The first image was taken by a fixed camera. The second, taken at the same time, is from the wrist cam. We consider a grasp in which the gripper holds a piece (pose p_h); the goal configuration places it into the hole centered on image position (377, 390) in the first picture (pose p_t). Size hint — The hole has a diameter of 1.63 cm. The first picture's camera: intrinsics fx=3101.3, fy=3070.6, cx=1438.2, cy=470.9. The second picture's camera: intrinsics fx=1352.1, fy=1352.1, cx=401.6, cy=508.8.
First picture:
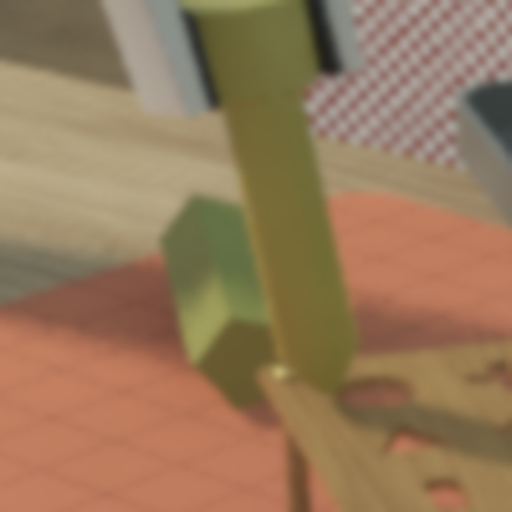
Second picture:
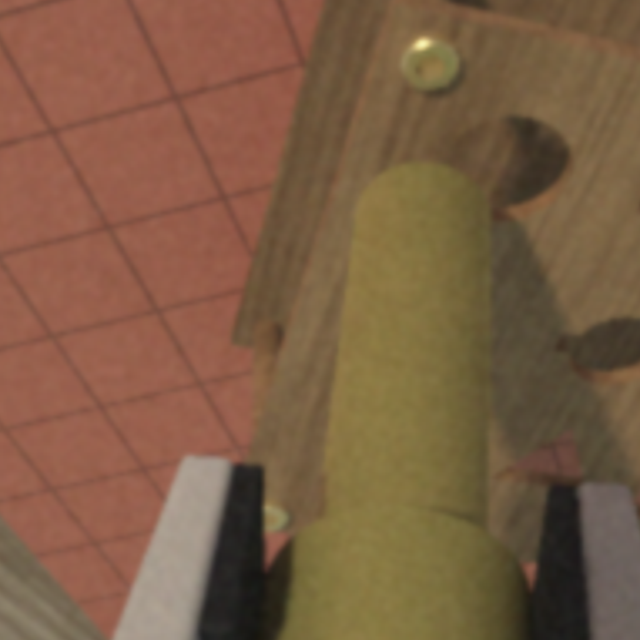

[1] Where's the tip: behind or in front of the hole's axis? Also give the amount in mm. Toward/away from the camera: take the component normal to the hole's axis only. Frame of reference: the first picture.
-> 3.9 mm in front
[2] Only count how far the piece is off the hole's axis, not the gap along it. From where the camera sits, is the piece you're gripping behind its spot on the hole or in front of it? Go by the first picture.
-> In front
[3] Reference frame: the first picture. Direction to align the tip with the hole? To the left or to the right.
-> Right
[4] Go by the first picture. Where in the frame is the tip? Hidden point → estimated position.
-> [329, 392]
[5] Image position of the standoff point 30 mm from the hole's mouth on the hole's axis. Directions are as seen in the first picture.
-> [371, 257]
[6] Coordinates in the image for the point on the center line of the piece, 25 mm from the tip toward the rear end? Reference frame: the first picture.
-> [303, 279]
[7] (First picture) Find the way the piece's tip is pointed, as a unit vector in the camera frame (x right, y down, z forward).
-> [0.06, 0.91, 0.41]
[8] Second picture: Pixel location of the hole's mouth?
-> [506, 170]
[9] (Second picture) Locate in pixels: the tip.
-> [426, 176]
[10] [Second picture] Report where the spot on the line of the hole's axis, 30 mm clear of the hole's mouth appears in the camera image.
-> [536, 348]
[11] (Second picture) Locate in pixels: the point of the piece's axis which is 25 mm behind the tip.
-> [417, 304]
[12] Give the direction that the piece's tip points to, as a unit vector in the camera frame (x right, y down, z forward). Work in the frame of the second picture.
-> [0.05, -0.72, 0.69]
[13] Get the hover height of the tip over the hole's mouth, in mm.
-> 1.7
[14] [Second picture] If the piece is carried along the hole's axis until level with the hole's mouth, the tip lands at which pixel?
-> [425, 167]
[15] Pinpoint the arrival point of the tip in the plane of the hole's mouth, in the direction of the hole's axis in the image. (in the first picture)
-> [329, 399]
